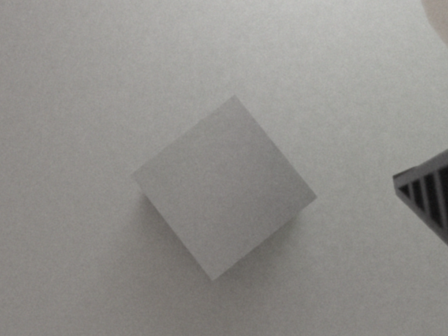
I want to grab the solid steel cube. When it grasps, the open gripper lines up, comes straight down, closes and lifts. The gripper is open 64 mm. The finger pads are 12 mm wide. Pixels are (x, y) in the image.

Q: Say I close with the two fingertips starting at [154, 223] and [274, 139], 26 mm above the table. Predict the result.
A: It's held firmly, and lifts cleanly.
